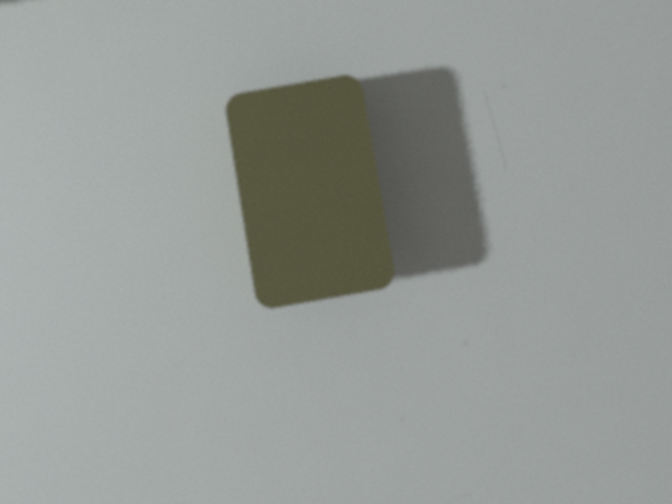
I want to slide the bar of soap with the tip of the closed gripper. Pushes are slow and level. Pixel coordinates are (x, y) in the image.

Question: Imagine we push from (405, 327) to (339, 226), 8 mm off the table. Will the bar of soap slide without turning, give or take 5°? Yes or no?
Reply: Yes
